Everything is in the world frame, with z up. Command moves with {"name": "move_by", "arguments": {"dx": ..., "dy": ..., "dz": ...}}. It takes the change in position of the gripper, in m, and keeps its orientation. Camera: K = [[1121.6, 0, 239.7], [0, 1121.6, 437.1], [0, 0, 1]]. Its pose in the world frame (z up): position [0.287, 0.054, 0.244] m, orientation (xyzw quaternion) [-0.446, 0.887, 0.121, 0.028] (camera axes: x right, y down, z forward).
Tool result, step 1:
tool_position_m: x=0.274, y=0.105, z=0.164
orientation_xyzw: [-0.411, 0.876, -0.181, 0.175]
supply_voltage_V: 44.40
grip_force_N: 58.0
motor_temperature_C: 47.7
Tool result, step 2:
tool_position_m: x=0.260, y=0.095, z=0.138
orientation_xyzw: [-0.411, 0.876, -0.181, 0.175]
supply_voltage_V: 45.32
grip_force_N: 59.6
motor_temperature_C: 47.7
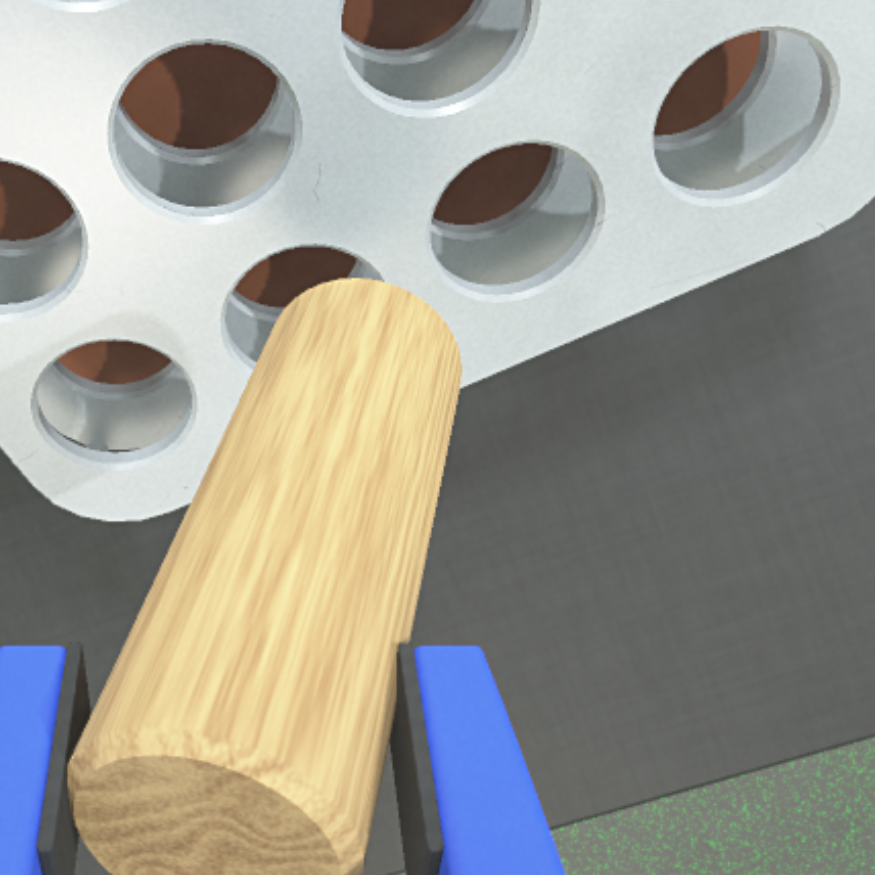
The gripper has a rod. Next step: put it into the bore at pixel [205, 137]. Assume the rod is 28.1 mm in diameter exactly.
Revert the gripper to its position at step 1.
{"name": "move_by", "arguments": {"dx": 0.014, "dy": 0.010, "dz": 0.026}}
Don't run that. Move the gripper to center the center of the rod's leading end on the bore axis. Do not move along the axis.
{"name": "move_by", "arguments": {"dx": 0.025, "dy": 0.004, "dz": 0.015}}
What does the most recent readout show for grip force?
59.6 N
